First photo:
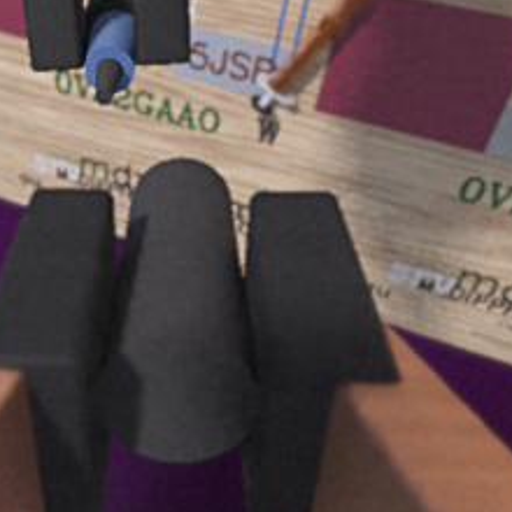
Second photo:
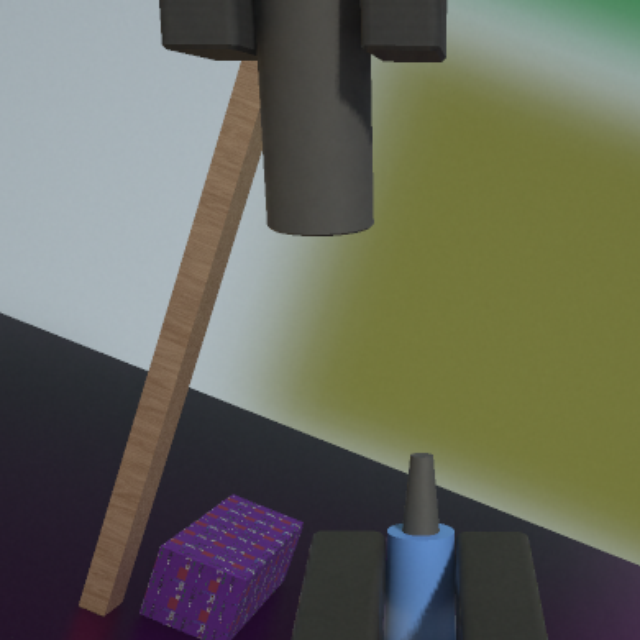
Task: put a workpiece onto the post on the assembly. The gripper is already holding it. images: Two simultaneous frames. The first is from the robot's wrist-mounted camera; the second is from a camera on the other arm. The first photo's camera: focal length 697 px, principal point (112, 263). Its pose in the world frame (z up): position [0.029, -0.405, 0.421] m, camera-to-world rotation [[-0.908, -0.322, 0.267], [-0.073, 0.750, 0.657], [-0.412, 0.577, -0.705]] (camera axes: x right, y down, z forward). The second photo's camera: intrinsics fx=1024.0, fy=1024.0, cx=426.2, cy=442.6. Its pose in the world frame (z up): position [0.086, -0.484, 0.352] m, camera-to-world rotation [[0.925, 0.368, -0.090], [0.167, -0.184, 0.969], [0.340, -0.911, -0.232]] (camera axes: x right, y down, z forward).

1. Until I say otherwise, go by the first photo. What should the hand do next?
Swing the workpiece's tail end 12° away from the camera, pivoting on its leading end. Shift the workpiece 14 mm left and 1 mm away from the camera. Then slide it straight on.
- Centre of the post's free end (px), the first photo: (103, 97)
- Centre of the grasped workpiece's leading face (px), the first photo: (181, 204)
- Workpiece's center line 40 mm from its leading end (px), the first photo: (177, 376)
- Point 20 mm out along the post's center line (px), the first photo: (91, 157)
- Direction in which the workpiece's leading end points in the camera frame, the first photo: [0.09, -0.47, 0.88]
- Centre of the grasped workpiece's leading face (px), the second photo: (320, 225)
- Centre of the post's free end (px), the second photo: (421, 455)
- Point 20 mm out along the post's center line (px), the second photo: (423, 311)
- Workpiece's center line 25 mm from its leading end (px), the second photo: (313, 26)
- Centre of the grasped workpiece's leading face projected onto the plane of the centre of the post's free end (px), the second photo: (322, 451)
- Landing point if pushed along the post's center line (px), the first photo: (183, 101)
